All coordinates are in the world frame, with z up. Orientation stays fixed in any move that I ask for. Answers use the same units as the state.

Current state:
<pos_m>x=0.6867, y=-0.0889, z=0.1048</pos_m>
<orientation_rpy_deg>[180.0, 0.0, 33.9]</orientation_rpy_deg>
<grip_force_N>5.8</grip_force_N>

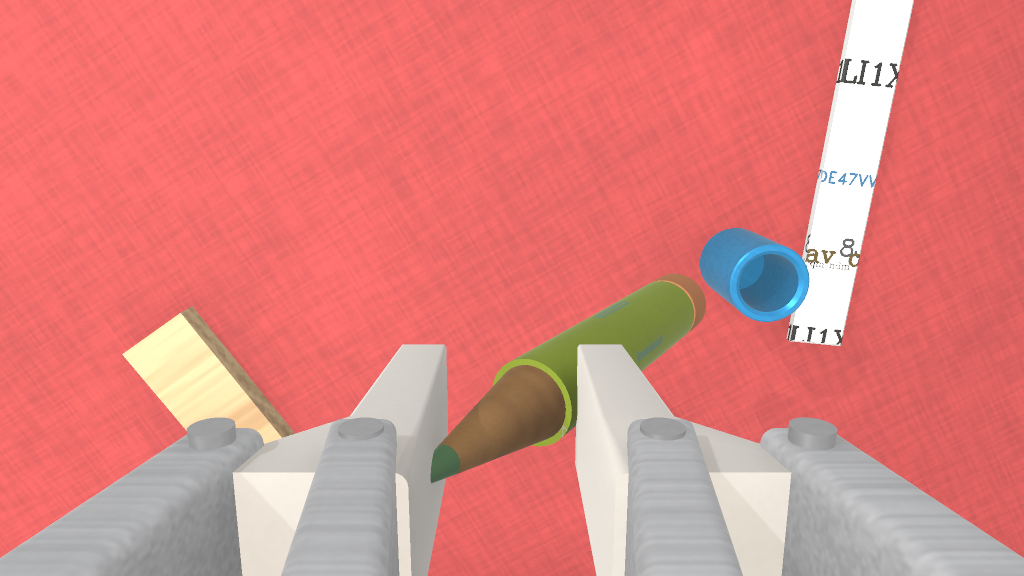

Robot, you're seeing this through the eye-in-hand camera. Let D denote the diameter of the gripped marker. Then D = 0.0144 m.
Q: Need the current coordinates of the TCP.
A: x=0.6867, y=-0.0889, z=0.1048

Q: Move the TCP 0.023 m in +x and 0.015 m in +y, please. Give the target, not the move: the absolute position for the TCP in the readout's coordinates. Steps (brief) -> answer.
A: Now at x=0.6867, y=-0.0889, z=0.1048
Move by x=0.0230, y=0.0150, z=0.0000
x: 0.6867 + 0.0230 = 0.7097
y: -0.0889 + 0.0150 = -0.0739
z: 0.1048 + 0.0000 = 0.1048
Answer: x=0.7097, y=-0.0739, z=0.1048
